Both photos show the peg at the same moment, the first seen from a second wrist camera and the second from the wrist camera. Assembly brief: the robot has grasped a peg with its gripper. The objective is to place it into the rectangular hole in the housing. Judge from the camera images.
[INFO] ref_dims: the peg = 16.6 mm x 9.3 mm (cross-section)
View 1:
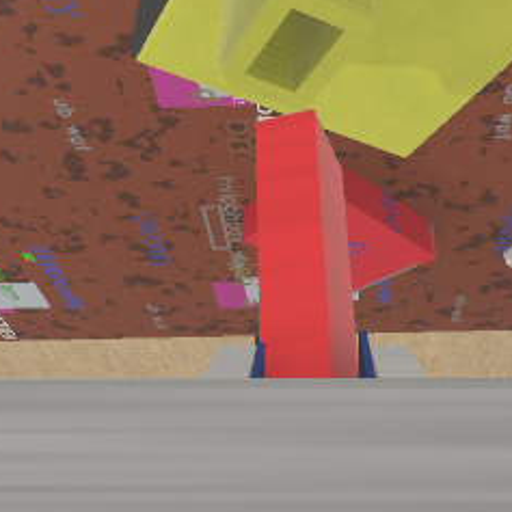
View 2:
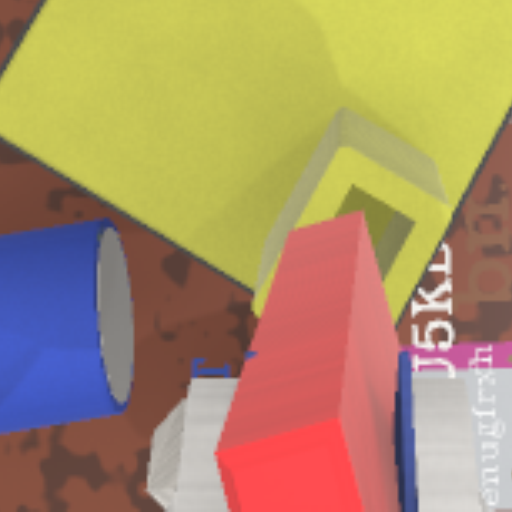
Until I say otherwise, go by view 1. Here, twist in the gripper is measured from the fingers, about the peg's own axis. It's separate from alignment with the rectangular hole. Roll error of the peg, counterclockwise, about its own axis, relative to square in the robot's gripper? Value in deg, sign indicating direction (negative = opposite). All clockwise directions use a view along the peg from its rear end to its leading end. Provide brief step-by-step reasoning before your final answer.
Across its leading end, its midline runs from (279, 144) to (321, 136)
Square in the fingers, that would run from (278, 141) to (321, 139)
So it's rolled about 16° counterclockwise
Answer: 16

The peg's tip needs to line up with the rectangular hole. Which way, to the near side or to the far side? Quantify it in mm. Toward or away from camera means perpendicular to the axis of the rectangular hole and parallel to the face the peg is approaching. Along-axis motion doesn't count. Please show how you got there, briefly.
View 1: leading end at (300, 140), rectangular hole at (293, 52)
View 2: leading end at (345, 287), rectangular hole at (352, 260)
Let g be the gap along the axis, d the offset away from view 1's camera, and s the offset to the right in view 1
s ≈ 1.2 mm
In view 1 it looks 13.6 mm out along the axis: 0.72 g + 0.7 d = 13.6
In view 2 it looks 2.9 mm out along the axis: 0.28 g - 0.96 d - 0.06 s = 2.9
Solving: g = 17.1 mm, d = 1.9 mm
Answer: near side, 1.9 mm

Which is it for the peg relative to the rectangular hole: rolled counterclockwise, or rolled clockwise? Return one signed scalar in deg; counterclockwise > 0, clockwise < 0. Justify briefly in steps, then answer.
Across its leading end, its midline runs from (279, 144) to (321, 136)
Matched to the rectangular hole, that would run from (280, 134) to (318, 146)
So it's rolled about 46° counterclockwise
Answer: 46

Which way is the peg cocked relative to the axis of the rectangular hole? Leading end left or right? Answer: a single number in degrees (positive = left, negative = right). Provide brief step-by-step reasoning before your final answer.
Leading end at (300, 140)
30 mm back along its center line: (309, 313)
If it were straight, that would be at (299, 311)
The difference has a component of 10.1 px right
At about 7.18 px/mm, that's 10.1 / 7.18 = 1.4 mm
Its rear end leans asin(1.4 / 30) = 3° that way, so its leading end points left
Answer: 3

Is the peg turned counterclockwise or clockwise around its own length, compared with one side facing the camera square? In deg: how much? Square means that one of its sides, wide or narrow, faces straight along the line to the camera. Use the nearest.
counterclockwise, 15 deg

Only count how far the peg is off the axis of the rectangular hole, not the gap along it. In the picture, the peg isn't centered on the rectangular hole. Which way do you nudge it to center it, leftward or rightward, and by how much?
Leftward, 1.2 mm

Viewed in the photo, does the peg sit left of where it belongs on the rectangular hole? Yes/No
No
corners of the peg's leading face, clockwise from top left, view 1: (265, 118), (308, 109), (332, 160), (292, 168)
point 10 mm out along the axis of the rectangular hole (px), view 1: (293, 98)
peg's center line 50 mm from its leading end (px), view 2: (321, 463)
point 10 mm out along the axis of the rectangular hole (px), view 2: (353, 284)
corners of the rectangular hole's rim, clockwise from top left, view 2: (352, 183), (416, 221), (352, 338), (288, 299)
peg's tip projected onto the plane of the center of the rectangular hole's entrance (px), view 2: (344, 245)
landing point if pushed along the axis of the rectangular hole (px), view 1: (300, 60)

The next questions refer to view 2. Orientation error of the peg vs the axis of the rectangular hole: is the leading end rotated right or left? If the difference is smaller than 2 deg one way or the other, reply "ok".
right

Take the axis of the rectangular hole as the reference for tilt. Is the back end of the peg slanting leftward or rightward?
It slants leftward.

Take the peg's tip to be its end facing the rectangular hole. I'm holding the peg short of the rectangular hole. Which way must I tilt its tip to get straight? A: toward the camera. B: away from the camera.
A

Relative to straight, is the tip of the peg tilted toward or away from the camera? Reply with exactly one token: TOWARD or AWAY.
AWAY

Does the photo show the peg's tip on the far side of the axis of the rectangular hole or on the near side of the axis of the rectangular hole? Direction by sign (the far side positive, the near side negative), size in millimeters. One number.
-1.9

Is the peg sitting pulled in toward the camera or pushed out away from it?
Pulled in toward the camera, 1.9 mm.
